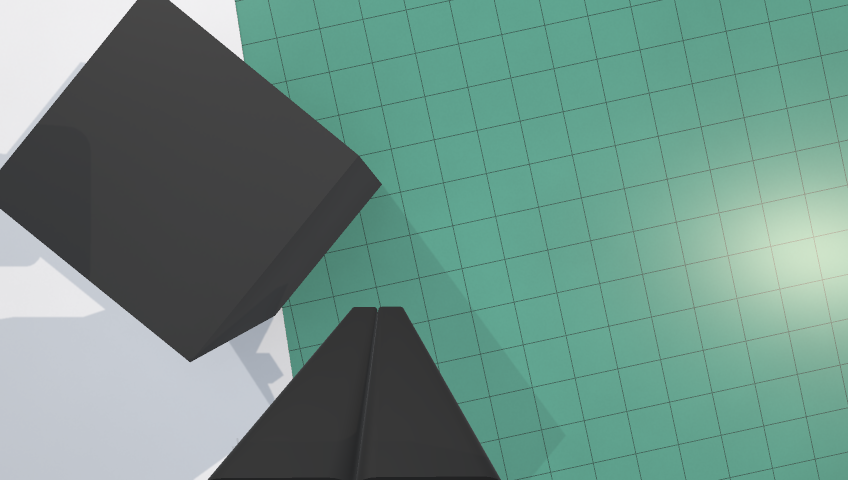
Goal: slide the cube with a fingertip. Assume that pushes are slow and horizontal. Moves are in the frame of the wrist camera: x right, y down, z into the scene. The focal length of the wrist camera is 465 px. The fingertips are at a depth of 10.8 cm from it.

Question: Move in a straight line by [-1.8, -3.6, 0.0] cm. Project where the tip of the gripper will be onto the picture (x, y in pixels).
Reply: [303, 178]

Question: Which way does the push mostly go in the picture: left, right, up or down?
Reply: up

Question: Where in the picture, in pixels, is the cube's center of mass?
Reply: [226, 187]

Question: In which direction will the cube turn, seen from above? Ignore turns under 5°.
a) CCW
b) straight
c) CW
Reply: a

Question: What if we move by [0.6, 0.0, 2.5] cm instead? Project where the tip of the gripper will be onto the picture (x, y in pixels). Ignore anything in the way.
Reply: [409, 315]
